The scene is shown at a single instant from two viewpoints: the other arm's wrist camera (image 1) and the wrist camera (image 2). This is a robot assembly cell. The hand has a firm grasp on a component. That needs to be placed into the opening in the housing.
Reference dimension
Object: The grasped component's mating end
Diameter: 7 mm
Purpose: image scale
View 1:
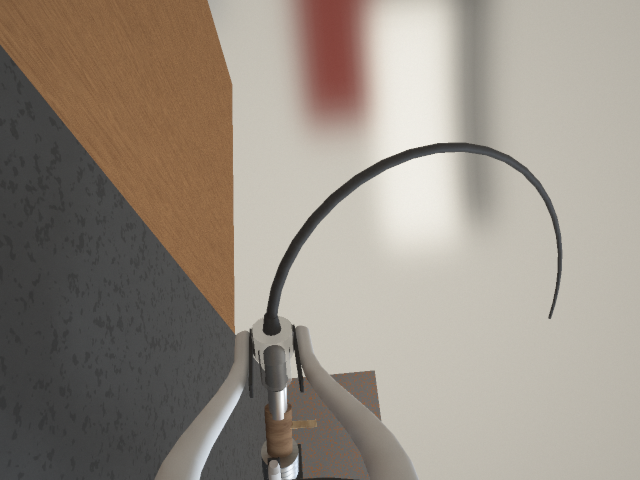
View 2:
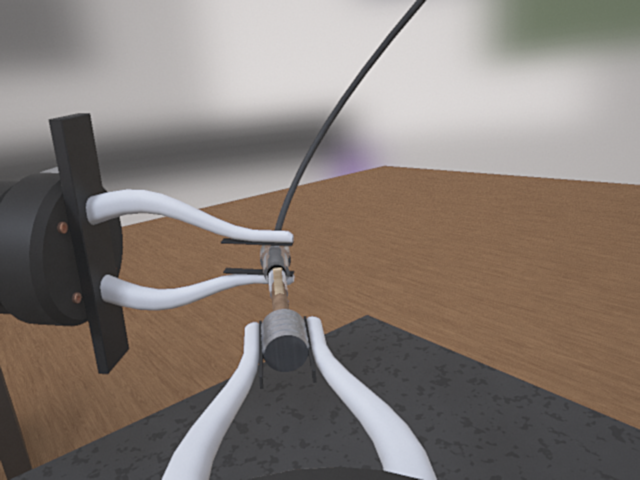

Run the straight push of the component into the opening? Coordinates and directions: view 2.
Yes. It's lined up and straight, so slide it straight in.
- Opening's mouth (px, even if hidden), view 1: (276, 379)
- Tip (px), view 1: (277, 384)
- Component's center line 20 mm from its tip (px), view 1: (278, 419)
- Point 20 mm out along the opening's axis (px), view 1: (279, 415)
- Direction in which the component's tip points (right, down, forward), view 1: [0.02, -0.83, -0.55]
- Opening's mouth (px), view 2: (276, 273)
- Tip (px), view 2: (276, 276)
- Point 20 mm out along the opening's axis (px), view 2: (278, 294)
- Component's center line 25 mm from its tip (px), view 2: (280, 305)
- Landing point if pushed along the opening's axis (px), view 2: (276, 273)
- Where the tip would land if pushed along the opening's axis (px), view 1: (276, 379)
